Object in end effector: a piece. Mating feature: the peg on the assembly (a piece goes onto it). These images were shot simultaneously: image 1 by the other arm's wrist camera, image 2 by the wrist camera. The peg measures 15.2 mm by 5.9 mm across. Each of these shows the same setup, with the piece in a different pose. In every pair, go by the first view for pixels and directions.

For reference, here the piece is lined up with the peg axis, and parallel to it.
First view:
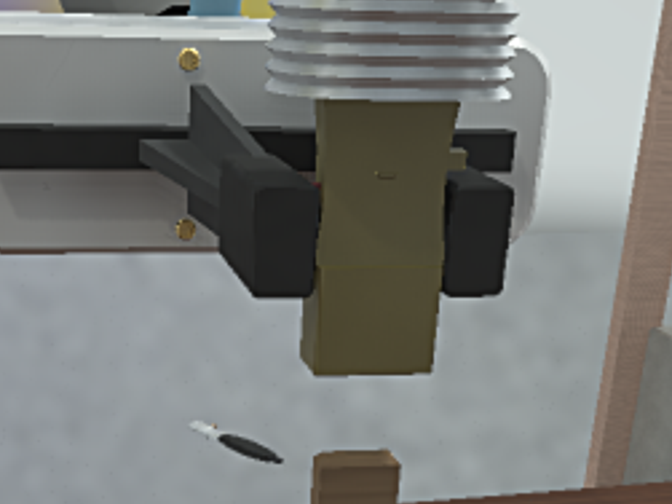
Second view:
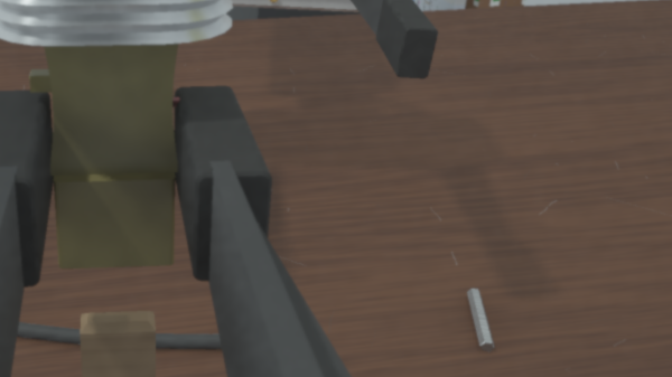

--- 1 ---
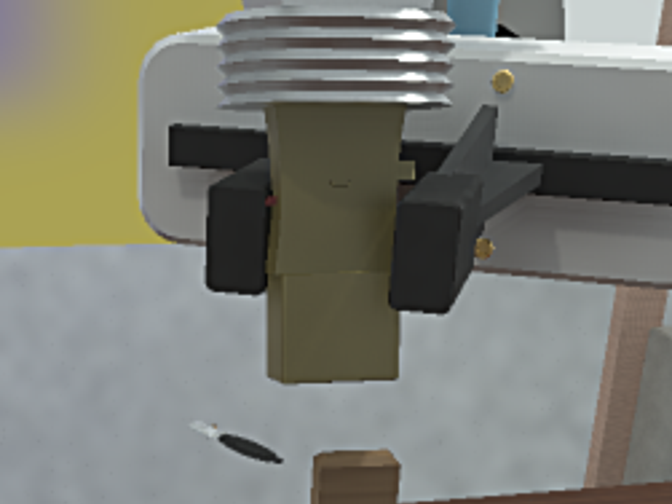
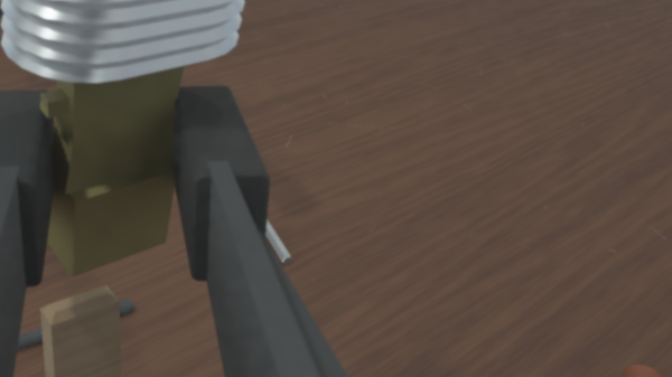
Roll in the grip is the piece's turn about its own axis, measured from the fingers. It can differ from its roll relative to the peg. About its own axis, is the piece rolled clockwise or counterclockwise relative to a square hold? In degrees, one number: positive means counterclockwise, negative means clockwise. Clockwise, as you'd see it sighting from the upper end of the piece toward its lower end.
28.7
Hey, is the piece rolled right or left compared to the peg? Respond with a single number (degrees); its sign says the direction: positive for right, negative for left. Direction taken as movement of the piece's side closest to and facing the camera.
3.2
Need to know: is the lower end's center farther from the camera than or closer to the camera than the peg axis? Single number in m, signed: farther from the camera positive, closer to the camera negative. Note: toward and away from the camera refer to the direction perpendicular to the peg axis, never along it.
0.000
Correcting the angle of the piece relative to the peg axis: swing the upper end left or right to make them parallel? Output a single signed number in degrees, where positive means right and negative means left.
3.5

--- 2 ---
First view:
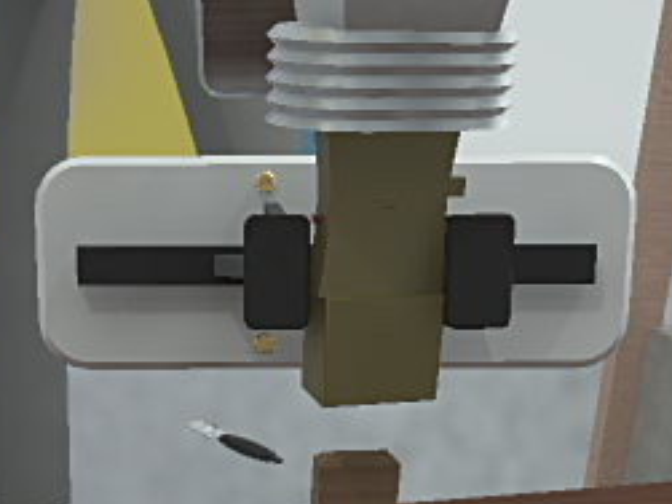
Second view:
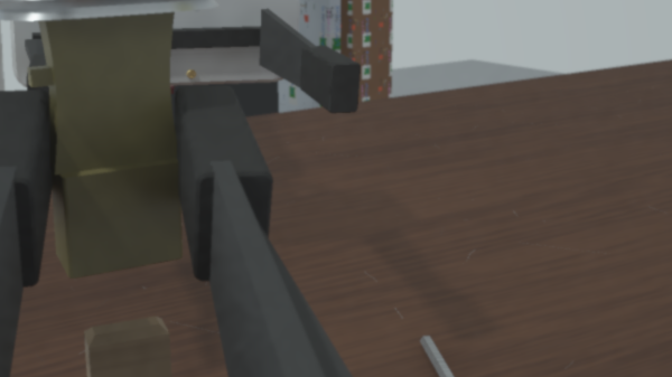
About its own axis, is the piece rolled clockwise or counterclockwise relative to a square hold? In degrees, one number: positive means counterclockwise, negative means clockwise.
15.8
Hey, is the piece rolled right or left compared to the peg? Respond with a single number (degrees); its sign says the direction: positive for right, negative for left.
5.3
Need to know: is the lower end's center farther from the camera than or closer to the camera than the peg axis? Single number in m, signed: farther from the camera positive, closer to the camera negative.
-0.003
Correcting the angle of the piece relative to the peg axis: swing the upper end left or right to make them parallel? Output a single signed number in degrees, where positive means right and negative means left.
0.6

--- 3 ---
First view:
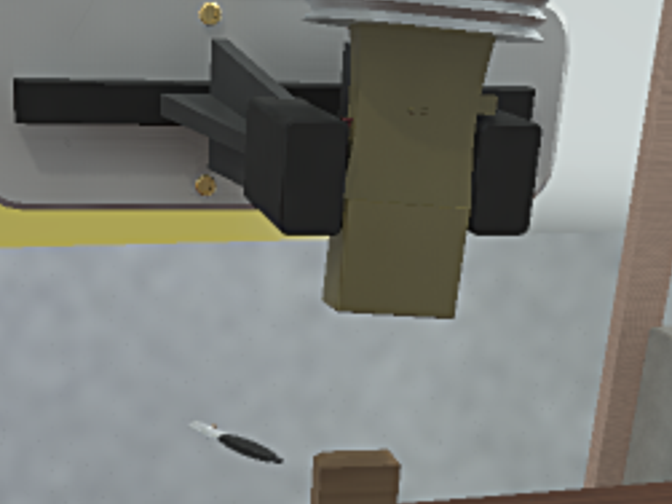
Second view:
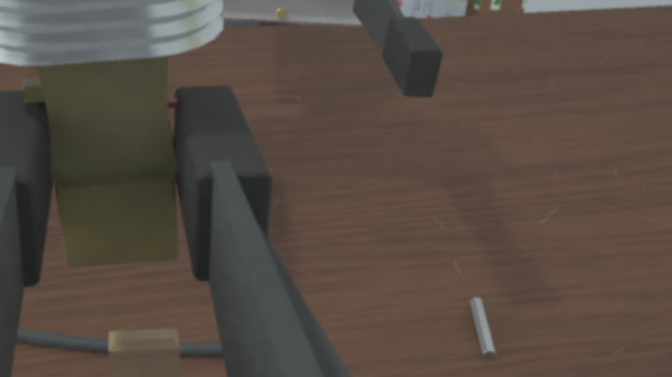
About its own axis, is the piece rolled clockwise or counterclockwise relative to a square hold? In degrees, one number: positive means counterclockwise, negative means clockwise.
-1.2
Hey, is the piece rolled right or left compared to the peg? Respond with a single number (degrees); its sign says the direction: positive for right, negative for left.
-1.4
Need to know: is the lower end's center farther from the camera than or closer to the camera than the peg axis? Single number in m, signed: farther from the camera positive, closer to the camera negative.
0.004
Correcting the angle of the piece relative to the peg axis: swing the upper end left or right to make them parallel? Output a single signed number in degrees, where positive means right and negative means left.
-2.2

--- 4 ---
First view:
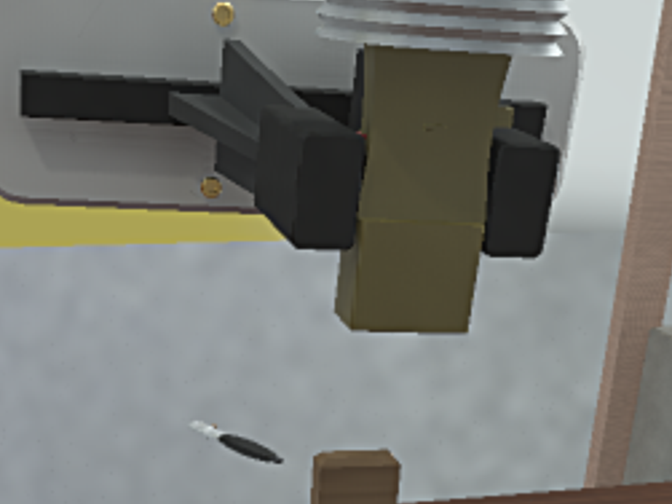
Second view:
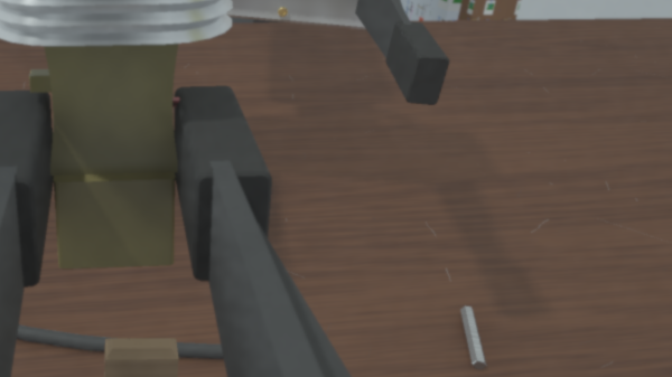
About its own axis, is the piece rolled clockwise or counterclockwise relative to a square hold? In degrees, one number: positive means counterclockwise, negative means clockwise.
0.0
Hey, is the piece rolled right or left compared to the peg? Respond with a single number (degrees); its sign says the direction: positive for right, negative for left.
0.0
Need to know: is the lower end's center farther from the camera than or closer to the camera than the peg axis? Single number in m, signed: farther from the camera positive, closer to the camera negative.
0.002
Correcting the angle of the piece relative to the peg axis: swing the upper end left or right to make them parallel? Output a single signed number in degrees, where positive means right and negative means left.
-2.5
